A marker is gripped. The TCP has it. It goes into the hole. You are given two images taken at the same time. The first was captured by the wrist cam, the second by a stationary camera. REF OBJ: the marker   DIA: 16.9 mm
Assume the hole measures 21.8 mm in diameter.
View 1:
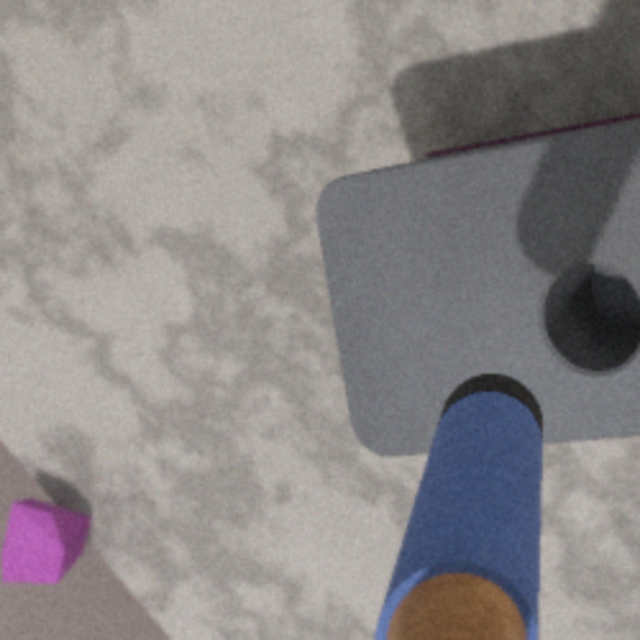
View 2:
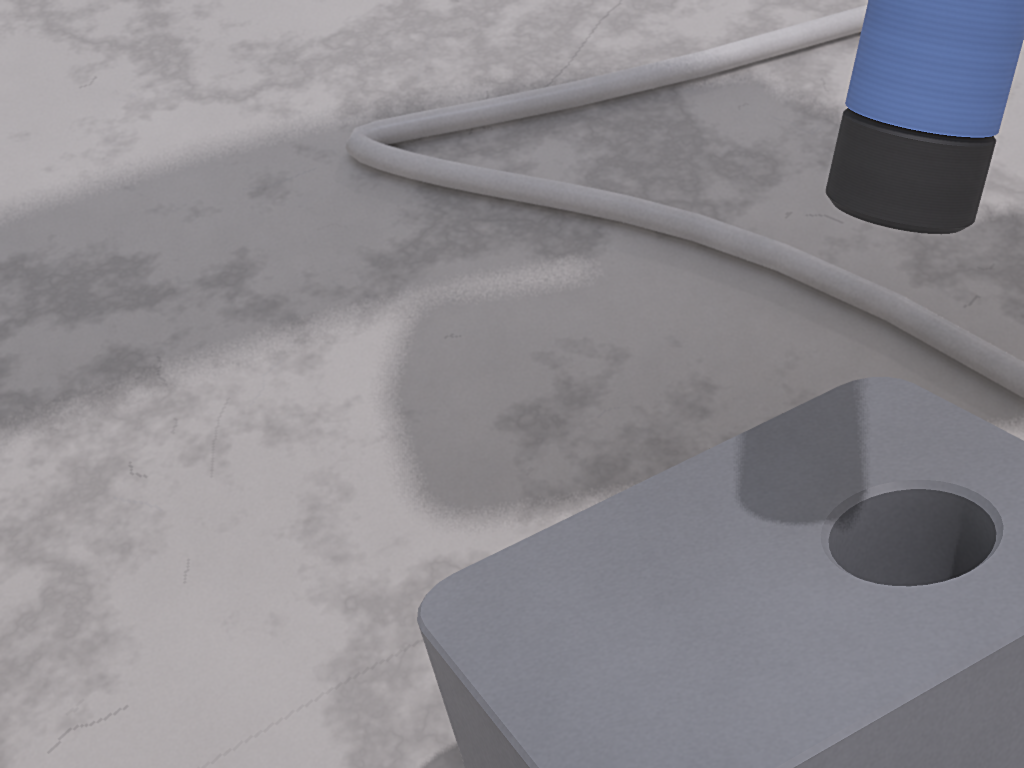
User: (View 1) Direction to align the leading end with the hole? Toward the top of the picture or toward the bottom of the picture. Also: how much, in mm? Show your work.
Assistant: Leading end at [491, 423], hole at [591, 318]
Gap along the axis ≈ 48.8 mm
Pushed straight in, it lands at [591, 349]
Its miss has a component of 30.8 px toward the bottom of the picture
Scale that way ≈ 4.93 px/mm
Offset = 30.8 / 4.93 = 6.2 mm
Answer: up, 6.2 mm
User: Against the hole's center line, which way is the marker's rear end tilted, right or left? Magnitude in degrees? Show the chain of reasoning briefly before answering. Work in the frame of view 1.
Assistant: Leading end at [491, 423]
50 mm back along its center line: [470, 554]
If it were straight, that would be at [325, 547]
The difference has a component of 133.5 px right
At about 7.29 px/mm, that's 133.5 / 7.29 = 18.3 mm
Its rear end leans asin(18.3 / 50) = 21° that way, so its leading end points left
Answer: right, 21 degrees
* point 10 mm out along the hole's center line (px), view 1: [574, 330]
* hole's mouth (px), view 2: [910, 530]
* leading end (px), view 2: [897, 213]
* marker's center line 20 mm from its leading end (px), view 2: [941, 37]
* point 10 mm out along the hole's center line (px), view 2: [903, 468]
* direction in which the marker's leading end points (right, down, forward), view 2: [-0.14, 0.91, 0.38]
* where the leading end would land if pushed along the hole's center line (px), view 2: [934, 554]
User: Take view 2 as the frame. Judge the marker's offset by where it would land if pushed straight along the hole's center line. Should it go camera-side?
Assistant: No.
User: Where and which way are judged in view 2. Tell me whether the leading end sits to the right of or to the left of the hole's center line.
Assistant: right
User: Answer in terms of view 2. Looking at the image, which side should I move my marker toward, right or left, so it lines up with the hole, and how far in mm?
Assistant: Left, 2.6 mm
